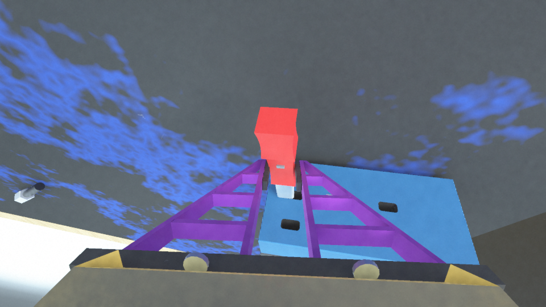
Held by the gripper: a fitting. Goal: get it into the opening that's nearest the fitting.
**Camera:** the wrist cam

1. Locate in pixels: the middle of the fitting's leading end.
[285, 194]
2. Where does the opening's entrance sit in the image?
[294, 194]
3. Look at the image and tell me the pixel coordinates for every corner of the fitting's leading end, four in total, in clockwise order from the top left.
[278, 189], [294, 191], [293, 199], [277, 197]
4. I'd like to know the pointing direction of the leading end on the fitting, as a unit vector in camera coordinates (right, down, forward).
[0.09, 0.53, 0.84]
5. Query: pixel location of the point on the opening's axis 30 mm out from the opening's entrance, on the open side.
[296, 167]
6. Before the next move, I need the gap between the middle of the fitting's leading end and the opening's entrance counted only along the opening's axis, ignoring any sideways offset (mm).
0.9
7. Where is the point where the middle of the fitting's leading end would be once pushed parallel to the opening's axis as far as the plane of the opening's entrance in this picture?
[285, 195]
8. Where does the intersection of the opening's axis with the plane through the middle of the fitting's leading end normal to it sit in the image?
[294, 194]
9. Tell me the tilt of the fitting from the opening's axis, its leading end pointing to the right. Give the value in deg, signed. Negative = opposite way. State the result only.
3.3
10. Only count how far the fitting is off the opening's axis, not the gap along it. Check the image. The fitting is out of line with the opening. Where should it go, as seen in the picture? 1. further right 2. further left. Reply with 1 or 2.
1
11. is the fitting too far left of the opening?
yes
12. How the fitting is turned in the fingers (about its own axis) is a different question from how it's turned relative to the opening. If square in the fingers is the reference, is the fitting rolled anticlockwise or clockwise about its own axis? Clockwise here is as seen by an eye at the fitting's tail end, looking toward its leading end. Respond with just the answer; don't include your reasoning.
Clockwise
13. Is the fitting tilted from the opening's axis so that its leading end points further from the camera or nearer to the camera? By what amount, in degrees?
5.2° further
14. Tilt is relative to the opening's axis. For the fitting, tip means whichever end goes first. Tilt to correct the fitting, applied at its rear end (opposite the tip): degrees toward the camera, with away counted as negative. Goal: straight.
-5.2°
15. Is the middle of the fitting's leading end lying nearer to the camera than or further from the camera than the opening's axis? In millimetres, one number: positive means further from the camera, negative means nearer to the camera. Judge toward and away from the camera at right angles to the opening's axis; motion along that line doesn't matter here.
-0.5
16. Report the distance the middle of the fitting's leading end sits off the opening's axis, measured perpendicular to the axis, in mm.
5.0
